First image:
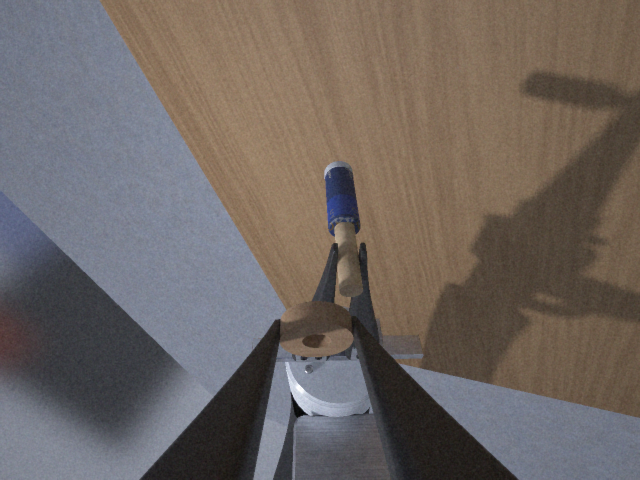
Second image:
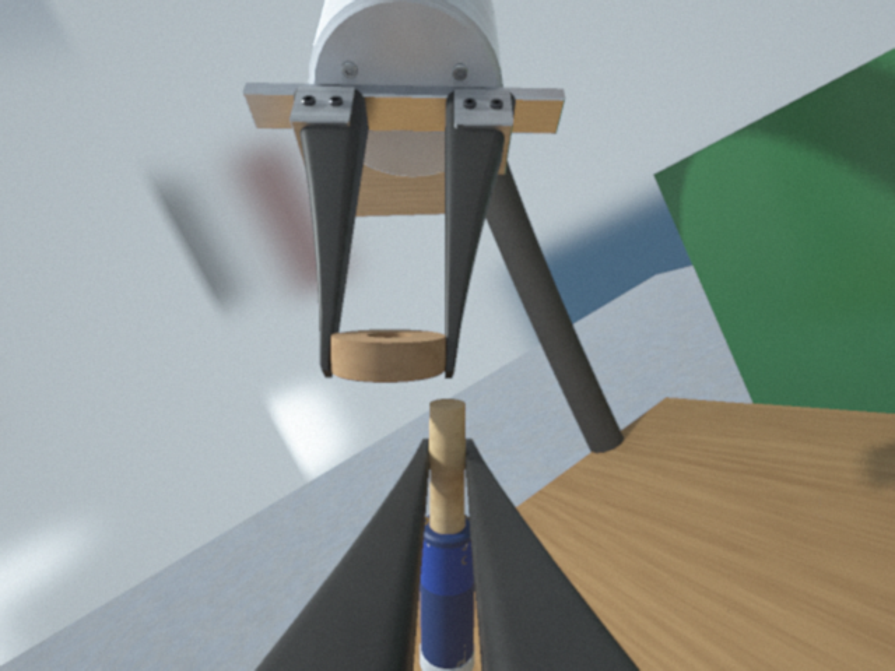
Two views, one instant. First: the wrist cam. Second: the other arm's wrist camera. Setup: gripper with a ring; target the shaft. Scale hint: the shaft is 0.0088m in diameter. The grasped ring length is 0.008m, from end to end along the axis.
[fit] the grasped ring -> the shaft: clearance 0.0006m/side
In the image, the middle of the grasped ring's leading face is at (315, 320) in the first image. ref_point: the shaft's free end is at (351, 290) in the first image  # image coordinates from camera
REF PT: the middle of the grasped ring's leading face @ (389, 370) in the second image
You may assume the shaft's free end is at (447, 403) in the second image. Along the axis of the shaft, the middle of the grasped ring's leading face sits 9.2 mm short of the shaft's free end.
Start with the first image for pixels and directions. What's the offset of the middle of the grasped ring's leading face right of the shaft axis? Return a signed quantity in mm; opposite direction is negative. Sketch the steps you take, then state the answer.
Leading end at (315, 320), shaft at (351, 290)
Gap along the axis ≈ 9.2 mm
Pushed straight on, it lands at (315, 297)
Its miss has a component of 36.1 px left
Scale that way ≈ 2.68 px/mm
Offset = 36.1 / 2.68 = 13.5 mm
Final answer: -13.5

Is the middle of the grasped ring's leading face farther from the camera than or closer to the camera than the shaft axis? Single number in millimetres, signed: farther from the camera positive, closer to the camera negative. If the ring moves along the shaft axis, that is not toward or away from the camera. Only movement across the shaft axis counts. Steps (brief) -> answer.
The first image: leading end at (315, 320), shaft at (351, 290)
The second image: leading end at (389, 370), shaft at (447, 403)
Let g be the gap along the axis, d the offset away from the first image's camera, and s the offset to the right in the first image
s ≈ -13.5 mm
In the first image it looks 9.1 mm out along the axis: 0.85 g + 0.53 d + 0.03 s = 9.1
In the second image it looks 7.4 mm out along the axis: 0.95 g - 0.31 d + 0.02 s = 7.4
Solving: g = 9.1 mm, d = 3.3 mm
Final answer: 3.3

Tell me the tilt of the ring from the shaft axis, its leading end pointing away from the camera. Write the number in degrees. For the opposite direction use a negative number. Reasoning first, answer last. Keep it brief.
If it were straight, the ring would be seen about 63° from end-on
It's seen about 60° from end-on
Its rear end leans 63 - 60 = 3° closer to the camera, so its leading end points farther from the camera
Final answer: 3
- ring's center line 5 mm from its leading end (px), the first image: (316, 332)
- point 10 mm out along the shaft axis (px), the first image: (353, 315)
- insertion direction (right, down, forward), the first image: [-0.03, -0.75, 0.66]
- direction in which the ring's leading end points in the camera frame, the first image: [-0.04, -0.73, 0.69]
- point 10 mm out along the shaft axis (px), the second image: (447, 362)
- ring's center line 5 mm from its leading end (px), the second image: (389, 349)
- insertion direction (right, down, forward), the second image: [0.00, 0.99, 0.16]
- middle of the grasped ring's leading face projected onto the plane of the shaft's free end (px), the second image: (390, 409)

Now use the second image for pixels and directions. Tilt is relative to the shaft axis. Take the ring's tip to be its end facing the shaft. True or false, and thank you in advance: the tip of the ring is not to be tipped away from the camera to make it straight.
False

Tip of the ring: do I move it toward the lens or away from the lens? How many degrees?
Away from the lens, 2°

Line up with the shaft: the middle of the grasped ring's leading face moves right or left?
right

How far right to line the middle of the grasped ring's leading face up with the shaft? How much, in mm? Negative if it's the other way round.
13.4
